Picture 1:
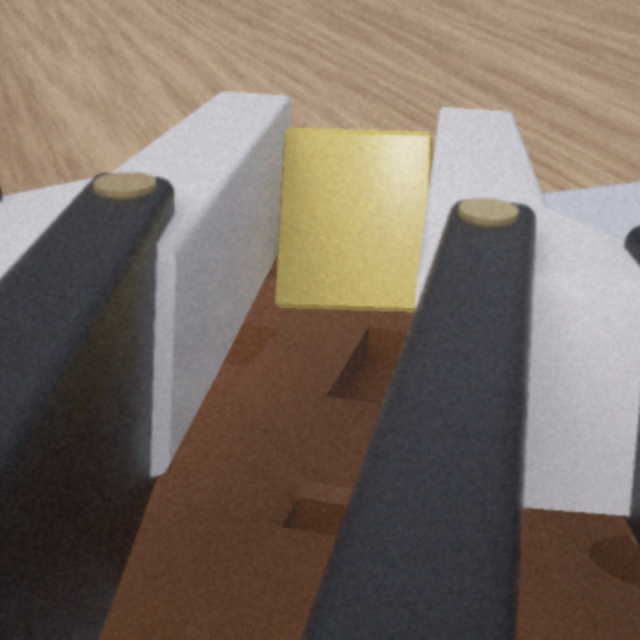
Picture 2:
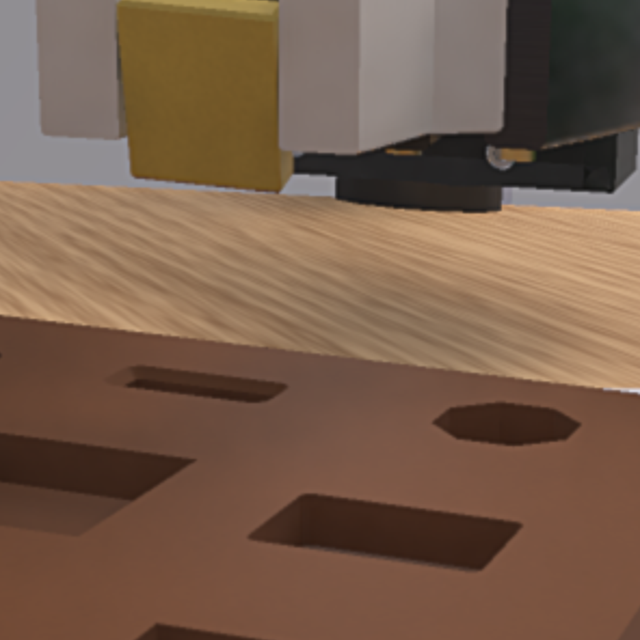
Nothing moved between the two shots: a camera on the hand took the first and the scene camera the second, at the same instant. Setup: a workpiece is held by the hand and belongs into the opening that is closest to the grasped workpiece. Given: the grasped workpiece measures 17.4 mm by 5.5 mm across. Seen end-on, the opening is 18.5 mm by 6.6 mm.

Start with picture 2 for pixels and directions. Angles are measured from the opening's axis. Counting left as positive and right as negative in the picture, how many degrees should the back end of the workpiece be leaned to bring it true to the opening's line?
-1.9°
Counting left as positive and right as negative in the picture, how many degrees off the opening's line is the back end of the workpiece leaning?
1.9°
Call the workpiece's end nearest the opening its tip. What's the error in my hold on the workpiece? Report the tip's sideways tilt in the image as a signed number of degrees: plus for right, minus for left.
1.9°
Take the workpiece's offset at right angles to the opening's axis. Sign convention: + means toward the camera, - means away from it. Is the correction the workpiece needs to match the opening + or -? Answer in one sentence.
The correction is -.
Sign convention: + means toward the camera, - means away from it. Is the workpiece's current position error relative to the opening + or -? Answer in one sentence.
The error is +.
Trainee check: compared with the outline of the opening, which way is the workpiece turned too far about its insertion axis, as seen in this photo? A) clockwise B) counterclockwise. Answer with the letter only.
B
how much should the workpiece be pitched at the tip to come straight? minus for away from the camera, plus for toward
+12.8°
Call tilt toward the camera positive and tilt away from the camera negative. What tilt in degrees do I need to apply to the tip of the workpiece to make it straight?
+12.8°
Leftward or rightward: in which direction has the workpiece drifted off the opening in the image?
Rightward
